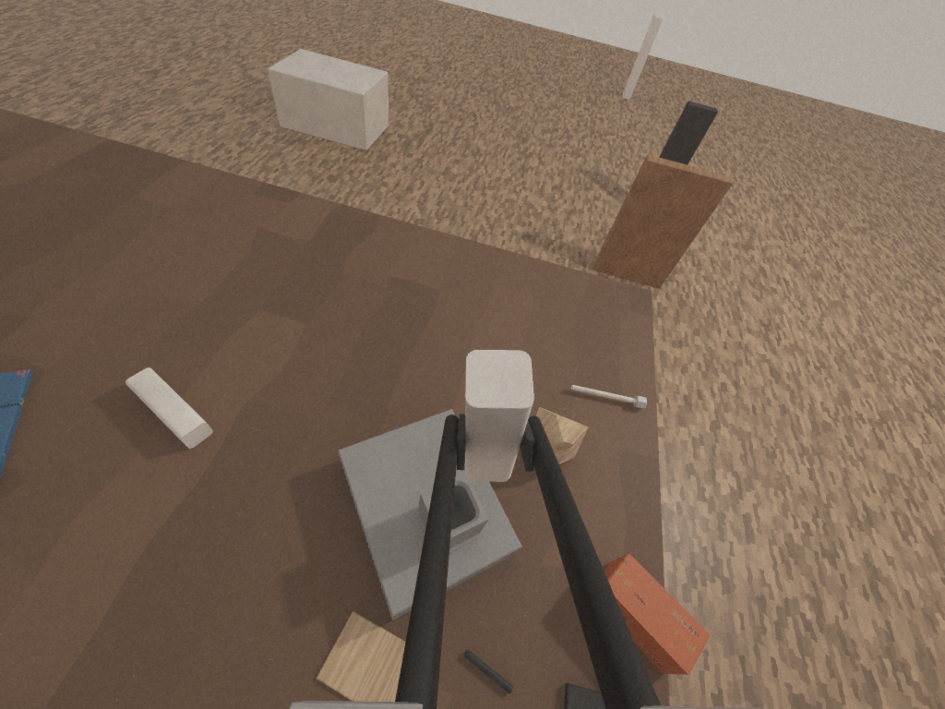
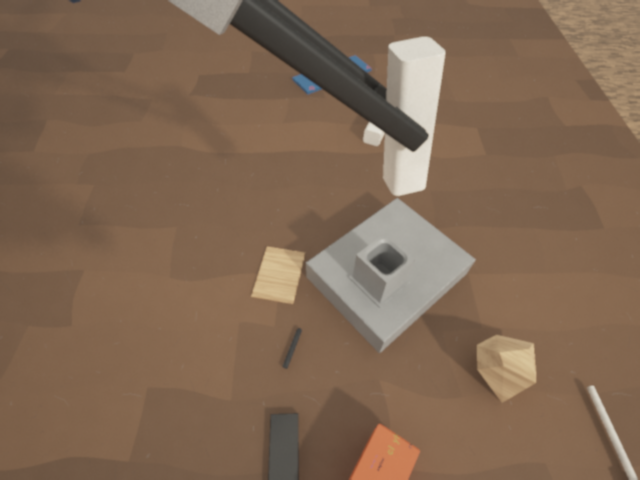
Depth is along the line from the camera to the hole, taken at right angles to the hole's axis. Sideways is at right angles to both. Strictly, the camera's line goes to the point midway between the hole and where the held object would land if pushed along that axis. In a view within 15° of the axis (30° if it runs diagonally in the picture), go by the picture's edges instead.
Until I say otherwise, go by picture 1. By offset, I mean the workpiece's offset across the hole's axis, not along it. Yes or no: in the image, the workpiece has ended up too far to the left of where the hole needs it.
No
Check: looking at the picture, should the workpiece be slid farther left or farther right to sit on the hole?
Farther left
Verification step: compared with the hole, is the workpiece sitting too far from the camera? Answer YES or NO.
NO
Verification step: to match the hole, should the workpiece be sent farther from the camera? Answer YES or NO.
YES
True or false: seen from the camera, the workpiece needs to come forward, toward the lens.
False
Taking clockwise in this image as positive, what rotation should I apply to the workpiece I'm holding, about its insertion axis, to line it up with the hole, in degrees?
-27°
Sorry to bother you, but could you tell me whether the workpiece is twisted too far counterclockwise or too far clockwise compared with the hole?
Clockwise
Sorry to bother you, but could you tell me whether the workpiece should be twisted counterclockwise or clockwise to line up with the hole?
Counterclockwise
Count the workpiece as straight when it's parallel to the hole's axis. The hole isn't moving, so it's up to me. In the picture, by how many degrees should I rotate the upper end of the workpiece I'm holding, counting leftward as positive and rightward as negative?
-6°
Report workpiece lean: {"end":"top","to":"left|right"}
{"end":"top","to":"left"}
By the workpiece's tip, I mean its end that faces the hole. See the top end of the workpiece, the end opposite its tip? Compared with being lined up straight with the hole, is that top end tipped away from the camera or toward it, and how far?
Toward the camera, 7 degrees.
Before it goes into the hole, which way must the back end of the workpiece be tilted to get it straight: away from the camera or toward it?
The back end must be tilted 7° away from the camera.
